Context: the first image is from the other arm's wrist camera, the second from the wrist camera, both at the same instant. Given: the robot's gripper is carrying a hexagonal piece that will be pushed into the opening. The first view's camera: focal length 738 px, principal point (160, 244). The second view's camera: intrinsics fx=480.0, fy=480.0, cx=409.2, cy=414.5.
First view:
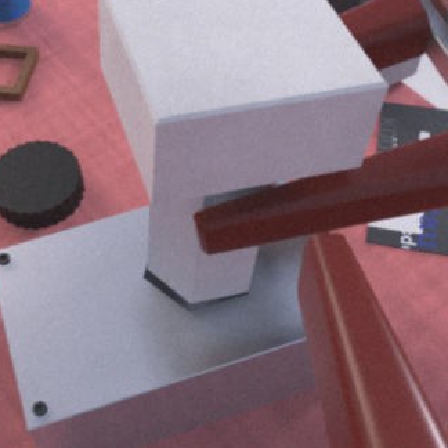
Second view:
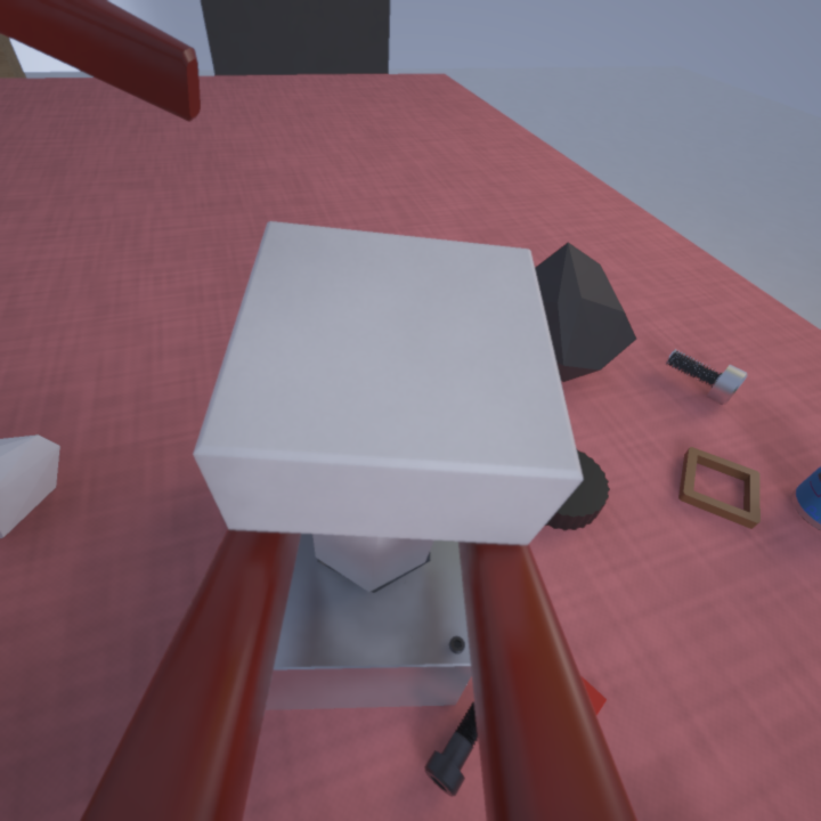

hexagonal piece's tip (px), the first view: (203, 257)
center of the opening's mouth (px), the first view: (200, 259)
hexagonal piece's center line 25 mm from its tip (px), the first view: (209, 210)
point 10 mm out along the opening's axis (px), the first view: (200, 244)
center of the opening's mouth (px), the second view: (374, 531)
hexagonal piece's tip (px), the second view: (372, 529)
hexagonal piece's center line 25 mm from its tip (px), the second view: (376, 497)
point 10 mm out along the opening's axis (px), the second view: (375, 516)
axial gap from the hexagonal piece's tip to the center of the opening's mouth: 0.27 cm
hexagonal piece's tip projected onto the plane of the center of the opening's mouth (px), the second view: (372, 533)
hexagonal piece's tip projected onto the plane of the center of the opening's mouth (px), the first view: (203, 261)
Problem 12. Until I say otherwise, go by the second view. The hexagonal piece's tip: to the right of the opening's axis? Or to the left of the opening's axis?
left
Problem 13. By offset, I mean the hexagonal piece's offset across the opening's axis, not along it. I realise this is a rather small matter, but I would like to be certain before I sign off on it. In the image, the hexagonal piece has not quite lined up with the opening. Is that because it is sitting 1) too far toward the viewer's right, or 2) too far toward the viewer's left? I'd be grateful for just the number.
2
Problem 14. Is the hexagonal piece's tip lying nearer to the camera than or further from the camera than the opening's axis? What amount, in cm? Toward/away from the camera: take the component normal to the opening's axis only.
0.08 cm nearer
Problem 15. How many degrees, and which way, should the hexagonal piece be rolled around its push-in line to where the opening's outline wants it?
1.9° counterclockwise.
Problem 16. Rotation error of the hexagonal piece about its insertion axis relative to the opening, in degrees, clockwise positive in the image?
+1.9
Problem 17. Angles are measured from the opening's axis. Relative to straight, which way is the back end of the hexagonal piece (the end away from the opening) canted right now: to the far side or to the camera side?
Camera side
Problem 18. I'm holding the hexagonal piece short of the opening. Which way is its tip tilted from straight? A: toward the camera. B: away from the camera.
B
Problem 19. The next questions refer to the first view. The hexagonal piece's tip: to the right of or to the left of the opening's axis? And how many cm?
0.10 cm right
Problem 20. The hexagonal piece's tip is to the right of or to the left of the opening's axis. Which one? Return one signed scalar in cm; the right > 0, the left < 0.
+0.10
